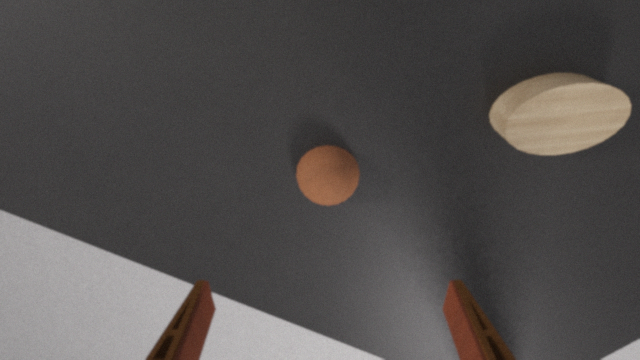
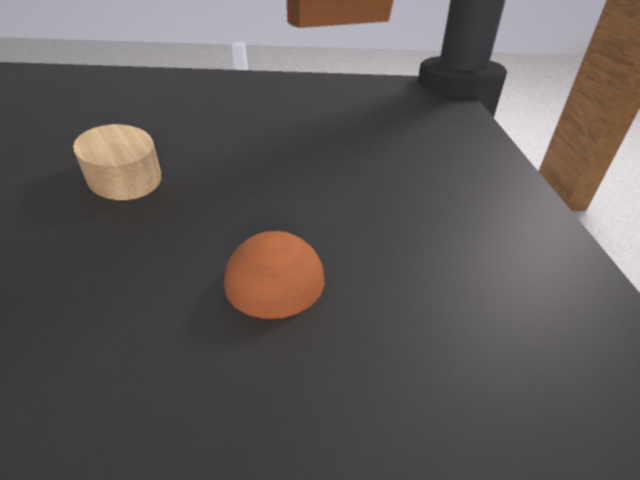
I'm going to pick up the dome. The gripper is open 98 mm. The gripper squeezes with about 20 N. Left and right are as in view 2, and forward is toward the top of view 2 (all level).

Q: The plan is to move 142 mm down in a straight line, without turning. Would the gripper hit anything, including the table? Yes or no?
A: Yes
